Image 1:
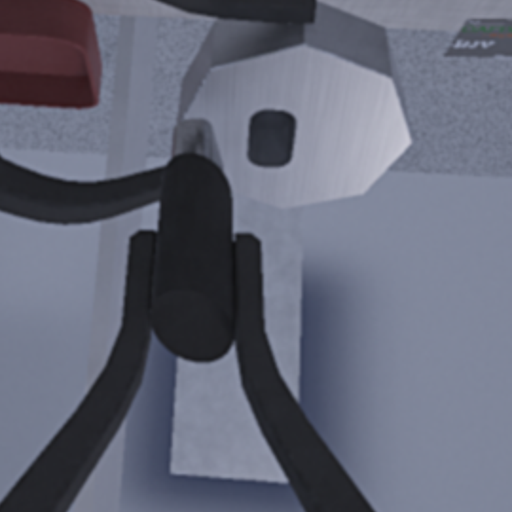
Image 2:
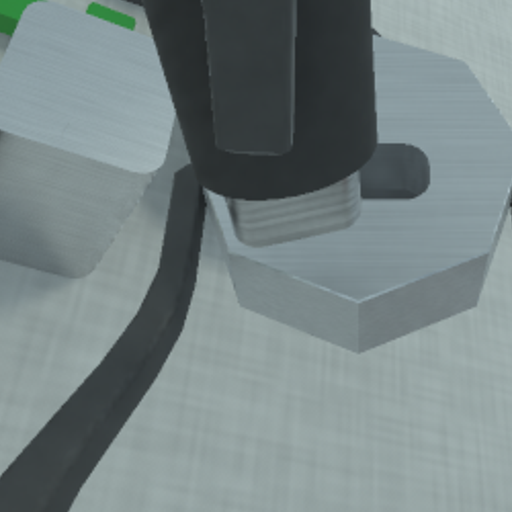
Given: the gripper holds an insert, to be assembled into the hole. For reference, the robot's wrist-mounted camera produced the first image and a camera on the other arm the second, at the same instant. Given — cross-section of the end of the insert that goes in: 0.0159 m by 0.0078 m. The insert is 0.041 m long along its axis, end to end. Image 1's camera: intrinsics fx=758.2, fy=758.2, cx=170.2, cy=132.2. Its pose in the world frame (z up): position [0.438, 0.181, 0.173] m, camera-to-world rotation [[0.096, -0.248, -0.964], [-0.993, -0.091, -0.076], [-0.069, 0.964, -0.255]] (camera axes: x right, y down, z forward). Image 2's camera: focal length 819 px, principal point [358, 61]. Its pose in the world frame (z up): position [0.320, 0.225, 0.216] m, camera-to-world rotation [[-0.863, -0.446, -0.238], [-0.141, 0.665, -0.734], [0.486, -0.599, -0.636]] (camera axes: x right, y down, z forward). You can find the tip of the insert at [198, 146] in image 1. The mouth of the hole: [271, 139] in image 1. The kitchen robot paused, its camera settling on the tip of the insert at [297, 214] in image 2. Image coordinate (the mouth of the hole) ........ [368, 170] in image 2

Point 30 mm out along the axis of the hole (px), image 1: [270, 255]
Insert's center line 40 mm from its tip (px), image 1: [192, 322]
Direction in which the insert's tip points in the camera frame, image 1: [0.05, -0.68, 0.73]
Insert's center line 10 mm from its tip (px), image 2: [288, 163]
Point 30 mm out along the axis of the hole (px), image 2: [370, 24]
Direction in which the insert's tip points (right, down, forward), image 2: [0.05, 0.71, 0.70]
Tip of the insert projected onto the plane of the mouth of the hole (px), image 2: [302, 261]
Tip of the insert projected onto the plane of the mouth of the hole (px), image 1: [203, 106]
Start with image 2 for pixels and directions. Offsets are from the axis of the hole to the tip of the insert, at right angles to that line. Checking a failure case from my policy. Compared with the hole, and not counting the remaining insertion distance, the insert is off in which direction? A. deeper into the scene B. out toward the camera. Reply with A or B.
B
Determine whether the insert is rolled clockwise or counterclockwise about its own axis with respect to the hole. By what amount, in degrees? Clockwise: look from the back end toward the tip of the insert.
Counterclockwise, 13°
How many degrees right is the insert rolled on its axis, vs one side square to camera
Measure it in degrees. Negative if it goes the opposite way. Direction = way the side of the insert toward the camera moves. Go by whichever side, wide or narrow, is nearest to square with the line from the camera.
1
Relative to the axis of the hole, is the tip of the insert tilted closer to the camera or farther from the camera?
Closer
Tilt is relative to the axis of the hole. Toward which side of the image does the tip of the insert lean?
Right
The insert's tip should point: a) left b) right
a
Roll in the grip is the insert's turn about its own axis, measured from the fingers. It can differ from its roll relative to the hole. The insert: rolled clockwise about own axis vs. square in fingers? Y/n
No
